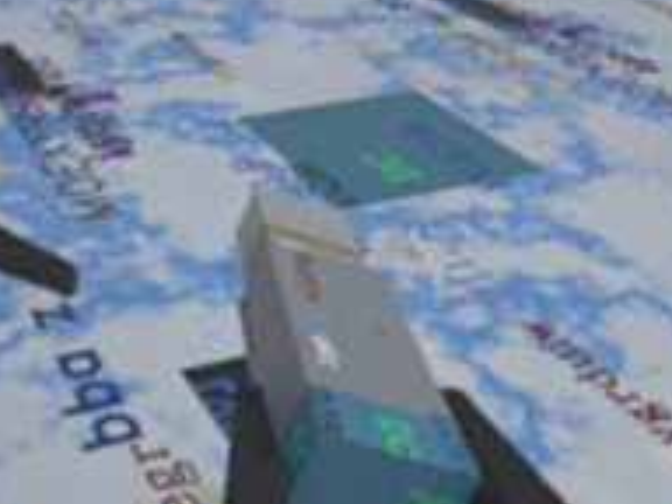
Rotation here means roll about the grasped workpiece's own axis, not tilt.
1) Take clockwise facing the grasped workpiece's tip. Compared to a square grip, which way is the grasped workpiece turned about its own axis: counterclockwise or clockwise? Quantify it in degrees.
18° counterclockwise
